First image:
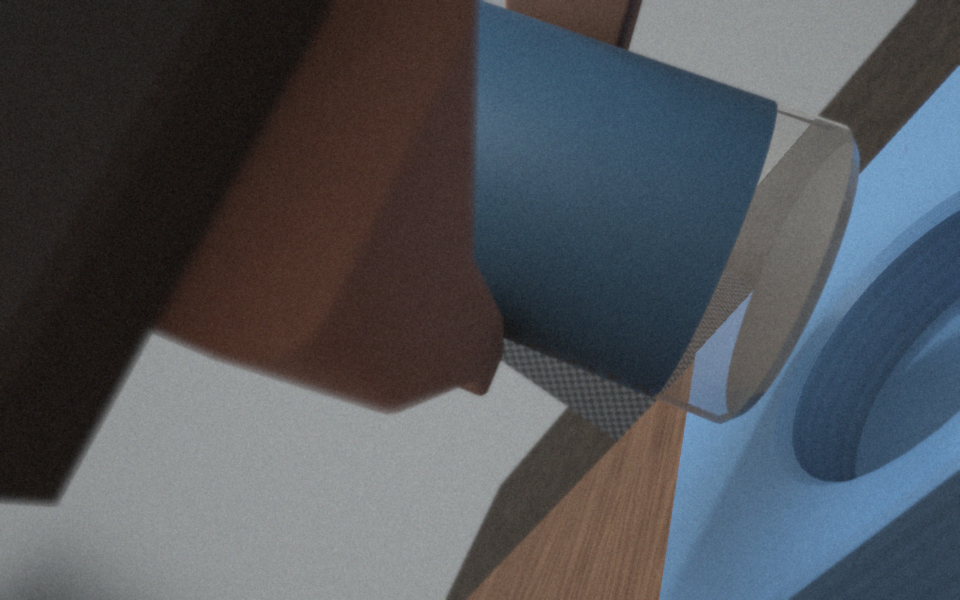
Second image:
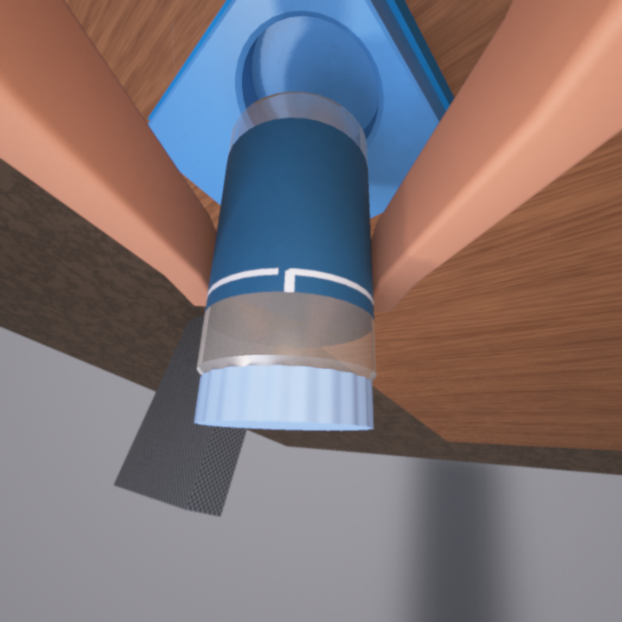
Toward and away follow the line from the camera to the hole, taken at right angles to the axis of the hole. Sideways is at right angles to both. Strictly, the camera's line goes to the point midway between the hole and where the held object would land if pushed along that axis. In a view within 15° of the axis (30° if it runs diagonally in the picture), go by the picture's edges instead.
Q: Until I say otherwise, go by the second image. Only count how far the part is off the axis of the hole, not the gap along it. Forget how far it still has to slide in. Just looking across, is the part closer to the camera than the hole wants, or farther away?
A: farther away

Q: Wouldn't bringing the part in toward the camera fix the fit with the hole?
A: Yes

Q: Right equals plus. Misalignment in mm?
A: 3 mm

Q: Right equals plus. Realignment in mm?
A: -3 mm

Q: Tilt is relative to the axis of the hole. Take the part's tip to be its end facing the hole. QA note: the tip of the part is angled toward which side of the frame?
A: Left

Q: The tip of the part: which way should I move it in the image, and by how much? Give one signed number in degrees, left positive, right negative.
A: -13.4°

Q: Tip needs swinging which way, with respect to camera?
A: Away from the camera.

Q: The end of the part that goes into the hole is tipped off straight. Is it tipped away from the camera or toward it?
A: toward
